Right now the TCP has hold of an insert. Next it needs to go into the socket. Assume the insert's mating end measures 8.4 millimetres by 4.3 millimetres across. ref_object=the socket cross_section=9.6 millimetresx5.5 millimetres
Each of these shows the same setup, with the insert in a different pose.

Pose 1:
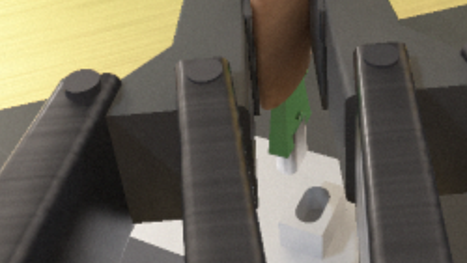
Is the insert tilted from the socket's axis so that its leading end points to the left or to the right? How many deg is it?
0°
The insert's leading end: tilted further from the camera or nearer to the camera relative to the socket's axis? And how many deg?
0°
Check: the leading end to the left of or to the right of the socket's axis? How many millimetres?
3.5 mm left
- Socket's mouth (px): (312, 204)

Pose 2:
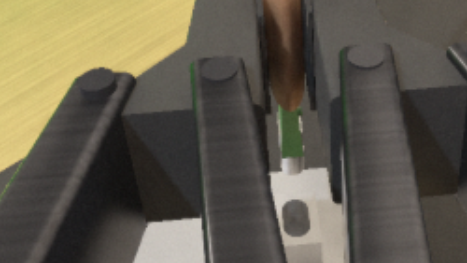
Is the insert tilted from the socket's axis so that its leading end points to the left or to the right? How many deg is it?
0°
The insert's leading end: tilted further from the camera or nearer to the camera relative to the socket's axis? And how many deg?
0°
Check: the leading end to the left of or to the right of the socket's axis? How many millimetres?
0.0 mm
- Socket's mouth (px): (295, 217)

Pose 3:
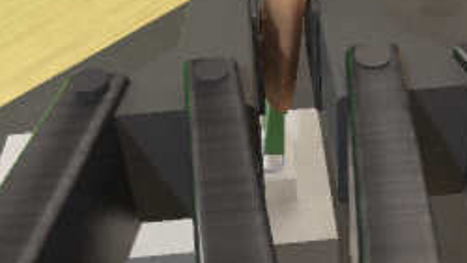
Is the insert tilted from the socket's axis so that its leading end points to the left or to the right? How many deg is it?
7° left
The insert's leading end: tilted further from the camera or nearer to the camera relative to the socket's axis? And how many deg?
1° further
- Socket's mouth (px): (270, 154)

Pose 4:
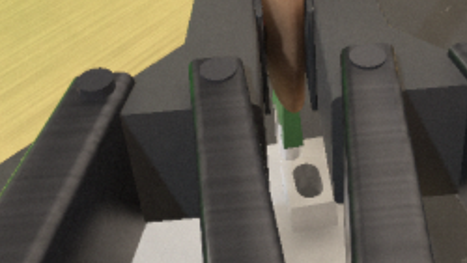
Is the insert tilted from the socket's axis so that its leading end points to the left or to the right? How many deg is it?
1° left
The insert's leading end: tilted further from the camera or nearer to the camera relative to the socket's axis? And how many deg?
10° further
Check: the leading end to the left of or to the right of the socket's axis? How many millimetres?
3.4 mm left
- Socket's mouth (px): (307, 180)

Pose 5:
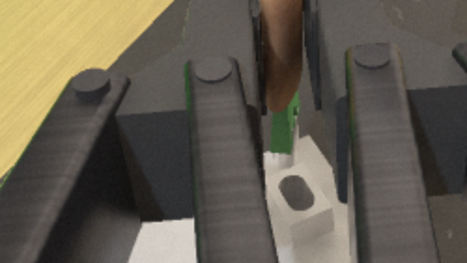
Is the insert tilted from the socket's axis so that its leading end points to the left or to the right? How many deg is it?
5° left
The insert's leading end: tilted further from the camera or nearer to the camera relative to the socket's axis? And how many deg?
3° further
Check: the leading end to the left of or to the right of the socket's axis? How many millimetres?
0.9 mm left
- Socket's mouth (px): (296, 192)

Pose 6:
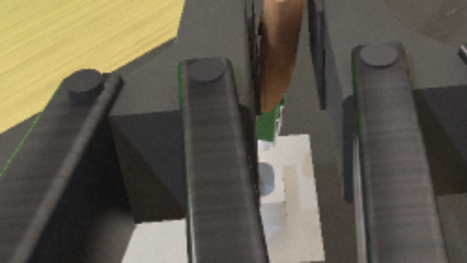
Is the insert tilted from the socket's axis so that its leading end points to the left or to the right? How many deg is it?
7° left
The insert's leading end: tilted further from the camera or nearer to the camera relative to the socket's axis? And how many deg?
14° further
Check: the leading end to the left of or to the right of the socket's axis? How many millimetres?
2.1 mm right
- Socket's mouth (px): (261, 179)

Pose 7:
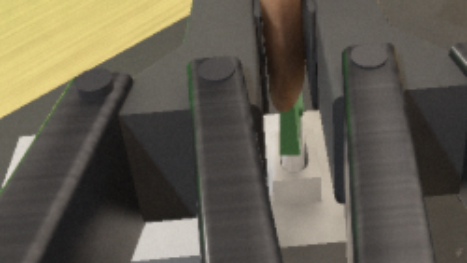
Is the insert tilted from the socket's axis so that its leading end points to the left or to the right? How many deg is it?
1° right
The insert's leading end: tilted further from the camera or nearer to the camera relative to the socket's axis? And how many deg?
2° further
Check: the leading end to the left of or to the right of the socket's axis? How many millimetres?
0.0 mm
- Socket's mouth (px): (293, 153)
